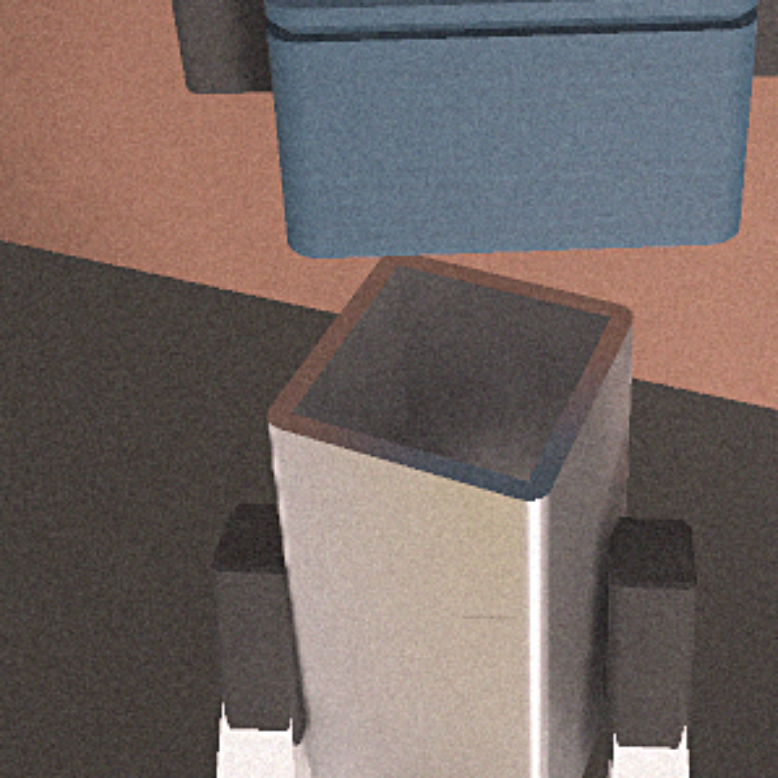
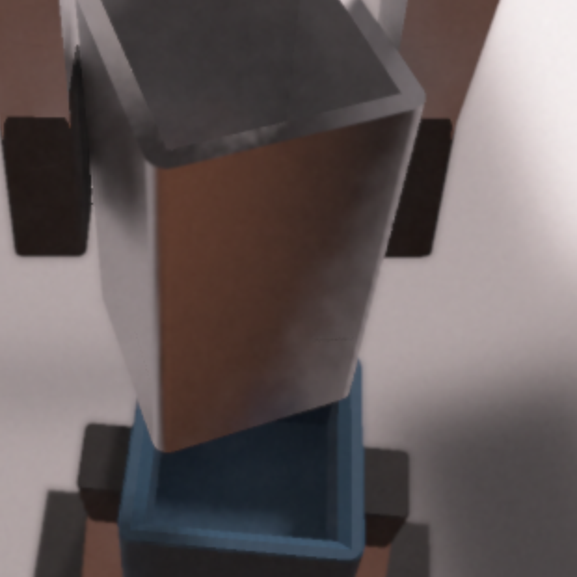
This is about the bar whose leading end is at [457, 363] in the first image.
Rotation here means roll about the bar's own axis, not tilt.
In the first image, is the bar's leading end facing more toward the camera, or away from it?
Toward

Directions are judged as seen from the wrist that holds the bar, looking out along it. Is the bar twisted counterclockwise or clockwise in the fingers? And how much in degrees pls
Counterclockwise, 19 degrees

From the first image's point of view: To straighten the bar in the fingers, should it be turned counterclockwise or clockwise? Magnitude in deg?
Counterclockwise, 19 degrees

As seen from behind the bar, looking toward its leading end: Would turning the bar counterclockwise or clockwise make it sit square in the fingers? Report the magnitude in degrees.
Clockwise, 19 degrees

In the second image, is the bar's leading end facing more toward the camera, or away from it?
Away
